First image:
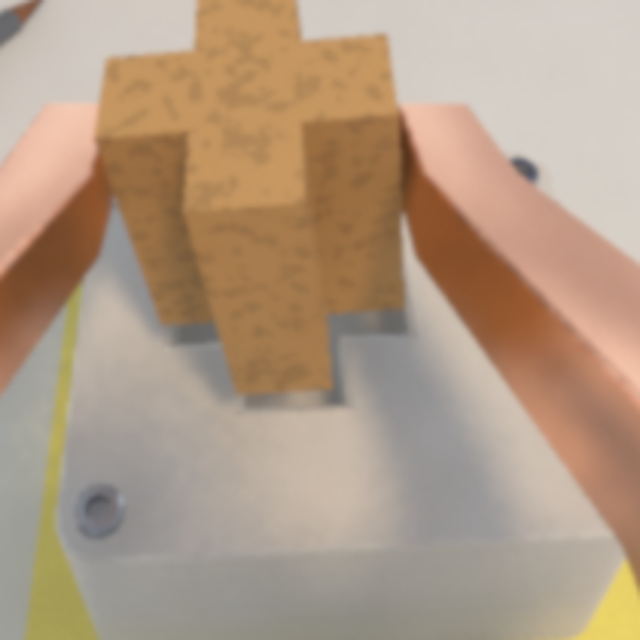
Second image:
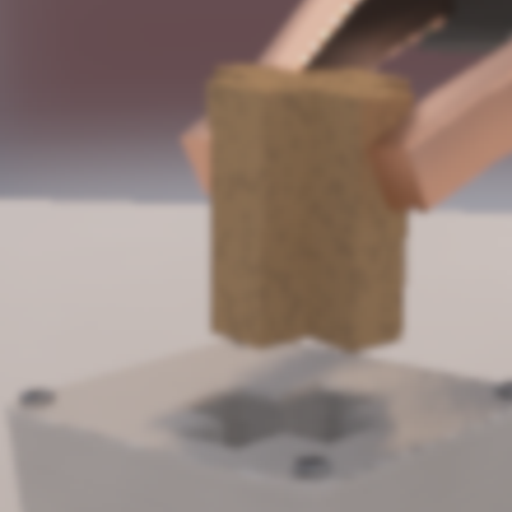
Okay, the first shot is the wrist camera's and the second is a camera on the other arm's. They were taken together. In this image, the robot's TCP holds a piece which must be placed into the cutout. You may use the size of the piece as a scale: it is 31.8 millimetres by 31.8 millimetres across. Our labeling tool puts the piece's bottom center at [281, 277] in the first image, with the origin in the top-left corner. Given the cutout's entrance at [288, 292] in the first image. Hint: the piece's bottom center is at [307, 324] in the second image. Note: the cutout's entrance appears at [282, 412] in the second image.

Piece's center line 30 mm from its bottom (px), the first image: [254, 134]
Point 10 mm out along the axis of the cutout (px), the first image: [287, 253]
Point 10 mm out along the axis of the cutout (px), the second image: [277, 353]
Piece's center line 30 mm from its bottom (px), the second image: [311, 137]
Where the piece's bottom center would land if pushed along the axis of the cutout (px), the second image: [312, 404]
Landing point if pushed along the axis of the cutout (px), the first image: [282, 331]
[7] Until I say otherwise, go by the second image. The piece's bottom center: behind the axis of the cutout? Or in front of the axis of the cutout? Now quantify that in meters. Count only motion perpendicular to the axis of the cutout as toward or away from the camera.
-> Behind, 0.0036 m
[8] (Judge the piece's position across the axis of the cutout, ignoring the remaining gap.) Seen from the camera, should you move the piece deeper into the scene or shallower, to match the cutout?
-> Shallower
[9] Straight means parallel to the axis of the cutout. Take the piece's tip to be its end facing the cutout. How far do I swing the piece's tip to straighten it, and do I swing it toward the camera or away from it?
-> 3°, toward the camera
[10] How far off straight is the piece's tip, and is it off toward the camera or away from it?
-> 3°, away from the camera
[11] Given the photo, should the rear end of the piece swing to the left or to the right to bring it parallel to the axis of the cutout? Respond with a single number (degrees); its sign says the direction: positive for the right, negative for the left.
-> -5
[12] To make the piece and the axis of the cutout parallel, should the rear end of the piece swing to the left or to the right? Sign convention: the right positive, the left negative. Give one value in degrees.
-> -5
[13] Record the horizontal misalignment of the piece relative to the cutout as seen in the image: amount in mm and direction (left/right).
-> 5.2 mm right
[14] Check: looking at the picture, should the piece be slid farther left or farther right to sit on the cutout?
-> Farther left
